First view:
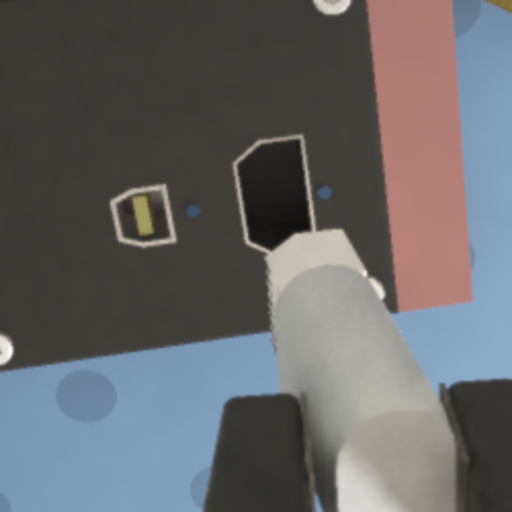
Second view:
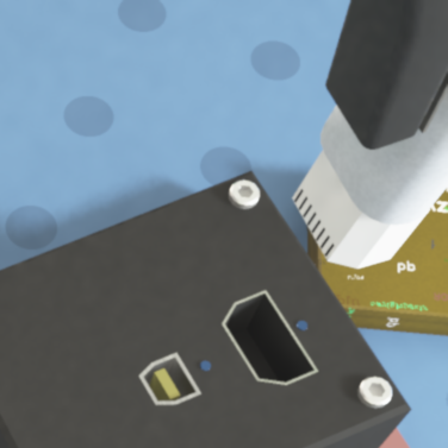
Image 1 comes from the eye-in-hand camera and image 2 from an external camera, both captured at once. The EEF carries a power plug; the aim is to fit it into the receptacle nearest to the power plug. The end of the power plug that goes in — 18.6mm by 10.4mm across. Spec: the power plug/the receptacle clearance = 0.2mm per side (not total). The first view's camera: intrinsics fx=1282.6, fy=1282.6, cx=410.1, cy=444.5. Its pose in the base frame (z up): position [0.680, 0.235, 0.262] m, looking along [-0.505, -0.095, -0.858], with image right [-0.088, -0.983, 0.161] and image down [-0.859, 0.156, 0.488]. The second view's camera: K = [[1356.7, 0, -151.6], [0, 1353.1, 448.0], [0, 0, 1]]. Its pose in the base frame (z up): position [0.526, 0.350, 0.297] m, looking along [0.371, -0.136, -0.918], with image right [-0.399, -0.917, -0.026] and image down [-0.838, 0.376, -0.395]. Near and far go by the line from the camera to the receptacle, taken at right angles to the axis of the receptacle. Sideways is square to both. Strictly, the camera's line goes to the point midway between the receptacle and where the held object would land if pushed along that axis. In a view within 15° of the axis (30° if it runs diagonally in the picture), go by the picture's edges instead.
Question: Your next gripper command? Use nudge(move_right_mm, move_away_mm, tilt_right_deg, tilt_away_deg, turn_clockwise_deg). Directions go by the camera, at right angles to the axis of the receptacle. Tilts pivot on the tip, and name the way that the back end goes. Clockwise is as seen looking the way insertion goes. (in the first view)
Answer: nudge(-1.4, -0.1, -5, -2, -4)
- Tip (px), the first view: (306, 296)
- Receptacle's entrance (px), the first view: (275, 199)
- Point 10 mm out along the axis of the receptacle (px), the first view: (279, 219)
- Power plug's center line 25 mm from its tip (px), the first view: (344, 379)
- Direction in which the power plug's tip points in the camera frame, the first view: [-0.25, -0.49, 0.83]
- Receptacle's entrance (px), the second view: (265, 341)
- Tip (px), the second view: (336, 222)
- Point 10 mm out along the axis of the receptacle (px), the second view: (279, 316)
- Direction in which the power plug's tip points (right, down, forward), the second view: [-0.06, 0.41, 0.91]
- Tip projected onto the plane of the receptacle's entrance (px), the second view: (271, 338)
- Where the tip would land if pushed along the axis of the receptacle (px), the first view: (283, 197)
